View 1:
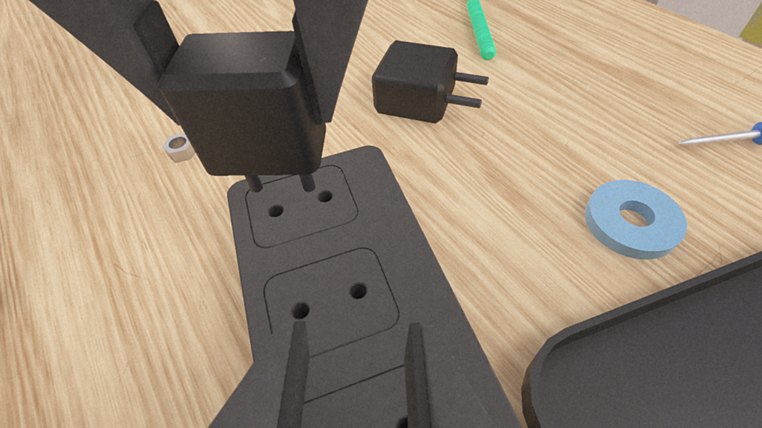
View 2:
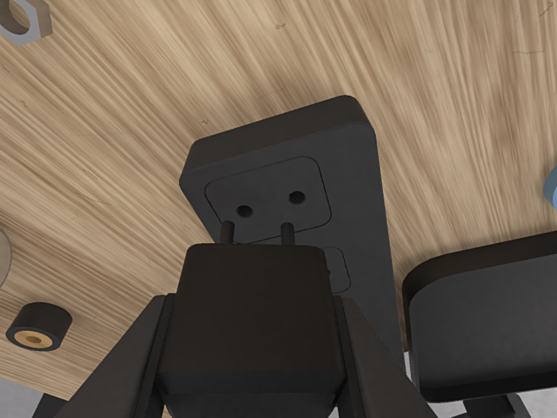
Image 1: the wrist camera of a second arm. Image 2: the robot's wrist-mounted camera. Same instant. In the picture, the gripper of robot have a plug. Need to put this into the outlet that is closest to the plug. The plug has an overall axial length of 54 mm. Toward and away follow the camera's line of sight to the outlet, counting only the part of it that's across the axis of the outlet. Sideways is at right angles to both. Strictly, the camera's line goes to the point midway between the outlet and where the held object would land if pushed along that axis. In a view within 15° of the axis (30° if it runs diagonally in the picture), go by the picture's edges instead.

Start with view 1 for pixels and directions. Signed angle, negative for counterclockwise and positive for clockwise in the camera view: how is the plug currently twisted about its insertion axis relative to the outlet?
21.0°
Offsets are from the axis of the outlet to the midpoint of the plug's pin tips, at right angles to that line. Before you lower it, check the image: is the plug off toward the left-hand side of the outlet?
Yes
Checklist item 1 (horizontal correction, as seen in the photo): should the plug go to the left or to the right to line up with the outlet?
Right
